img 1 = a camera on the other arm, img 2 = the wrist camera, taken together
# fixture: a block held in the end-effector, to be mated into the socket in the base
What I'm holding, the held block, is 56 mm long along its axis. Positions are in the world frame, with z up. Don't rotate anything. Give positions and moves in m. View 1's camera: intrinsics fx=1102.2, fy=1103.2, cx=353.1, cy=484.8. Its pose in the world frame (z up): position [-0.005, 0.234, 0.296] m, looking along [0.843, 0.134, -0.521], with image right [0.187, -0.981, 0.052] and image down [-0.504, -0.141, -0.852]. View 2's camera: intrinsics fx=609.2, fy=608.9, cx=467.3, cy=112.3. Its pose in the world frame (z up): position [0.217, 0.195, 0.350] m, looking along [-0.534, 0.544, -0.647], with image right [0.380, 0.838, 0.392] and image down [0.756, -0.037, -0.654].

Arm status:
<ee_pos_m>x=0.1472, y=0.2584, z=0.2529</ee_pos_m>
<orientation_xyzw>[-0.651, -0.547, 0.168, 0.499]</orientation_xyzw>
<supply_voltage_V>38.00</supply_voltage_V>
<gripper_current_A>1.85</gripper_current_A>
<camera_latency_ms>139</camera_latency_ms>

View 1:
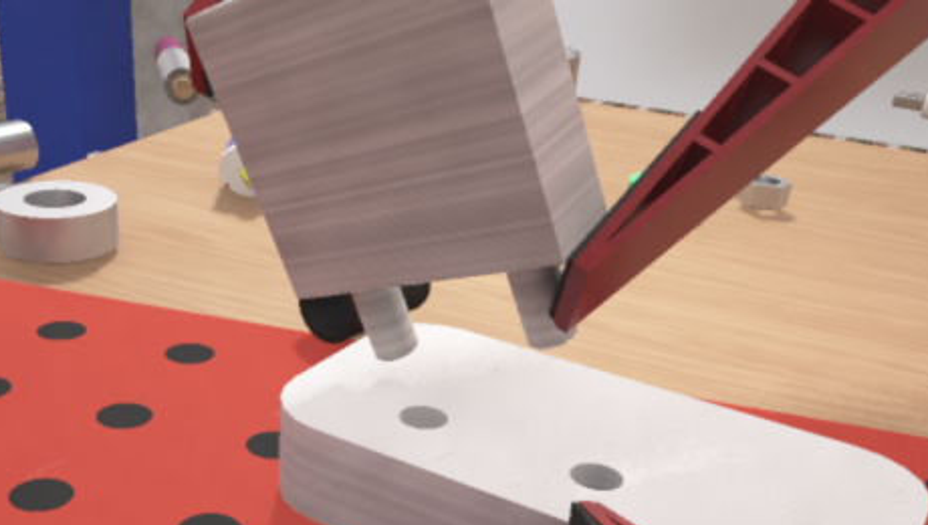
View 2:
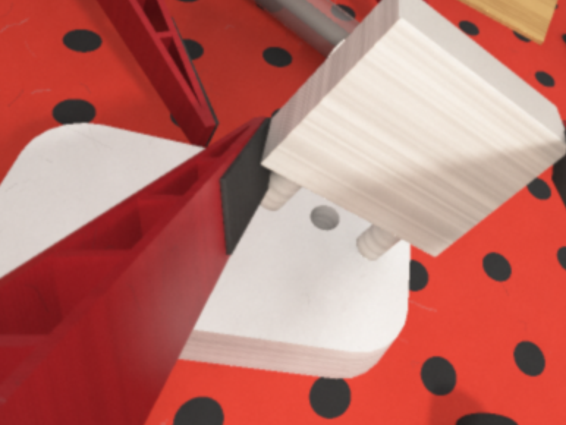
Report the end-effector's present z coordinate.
0.2529
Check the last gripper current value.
1.85 A
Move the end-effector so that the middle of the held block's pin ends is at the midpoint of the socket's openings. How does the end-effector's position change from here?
x=-0.0124, y=-0.0072, z=-0.0092
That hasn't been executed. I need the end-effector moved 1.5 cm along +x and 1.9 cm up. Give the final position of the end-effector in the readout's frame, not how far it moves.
x=0.1622, y=0.2584, z=0.2719
